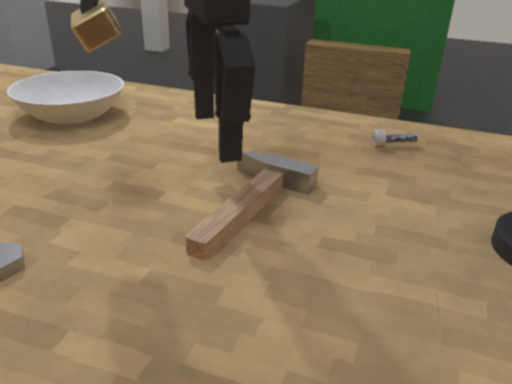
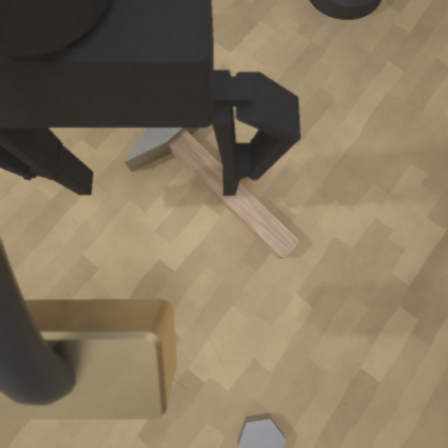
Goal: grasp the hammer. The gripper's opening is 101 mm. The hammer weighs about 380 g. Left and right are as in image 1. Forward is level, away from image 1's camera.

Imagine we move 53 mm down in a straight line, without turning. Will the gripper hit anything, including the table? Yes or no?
Yes
